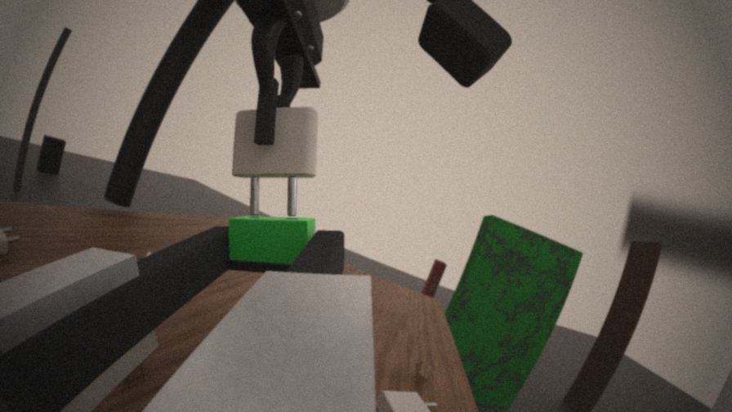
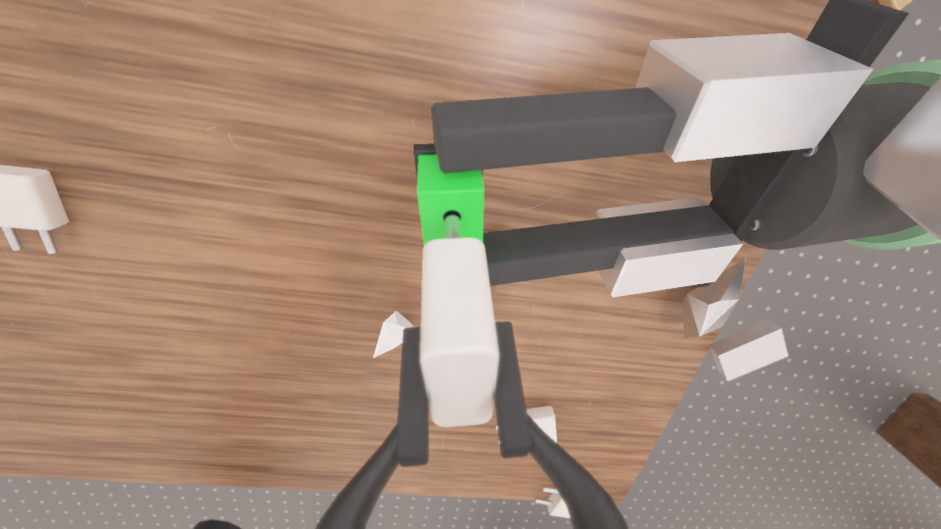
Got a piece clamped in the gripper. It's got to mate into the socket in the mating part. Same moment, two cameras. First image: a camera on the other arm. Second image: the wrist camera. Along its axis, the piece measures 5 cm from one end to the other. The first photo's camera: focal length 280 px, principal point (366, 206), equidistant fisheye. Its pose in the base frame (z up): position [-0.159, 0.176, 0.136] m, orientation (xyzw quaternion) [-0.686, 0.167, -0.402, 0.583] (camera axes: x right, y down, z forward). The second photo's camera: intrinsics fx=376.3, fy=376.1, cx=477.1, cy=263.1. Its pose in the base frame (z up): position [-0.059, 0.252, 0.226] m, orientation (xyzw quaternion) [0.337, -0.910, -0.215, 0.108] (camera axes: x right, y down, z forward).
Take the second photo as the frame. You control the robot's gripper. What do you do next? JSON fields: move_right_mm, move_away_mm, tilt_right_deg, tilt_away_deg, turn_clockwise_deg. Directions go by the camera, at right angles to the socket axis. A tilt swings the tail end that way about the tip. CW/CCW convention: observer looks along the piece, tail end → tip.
{"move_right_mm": 0.0, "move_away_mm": 0.0, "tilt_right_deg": 0, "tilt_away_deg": 0, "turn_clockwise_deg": 0}

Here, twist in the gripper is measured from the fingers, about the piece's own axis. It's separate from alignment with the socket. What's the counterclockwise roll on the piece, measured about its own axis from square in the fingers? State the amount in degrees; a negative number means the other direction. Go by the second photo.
0
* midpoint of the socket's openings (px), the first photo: (272, 218)
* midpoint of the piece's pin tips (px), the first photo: (272, 215)
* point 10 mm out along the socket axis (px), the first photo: (272, 196)
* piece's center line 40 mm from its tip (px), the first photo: (275, 131)
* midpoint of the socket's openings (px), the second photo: (453, 240)
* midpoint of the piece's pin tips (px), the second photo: (453, 242)
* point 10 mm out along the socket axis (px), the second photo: (454, 263)
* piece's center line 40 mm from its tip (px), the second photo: (459, 356)
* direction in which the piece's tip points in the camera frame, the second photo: [-0.08, -0.73, 0.67]
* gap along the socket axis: 1.3 mm
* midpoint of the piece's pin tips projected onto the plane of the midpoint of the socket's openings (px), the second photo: (453, 240)
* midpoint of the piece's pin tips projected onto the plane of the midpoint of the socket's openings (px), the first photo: (272, 218)
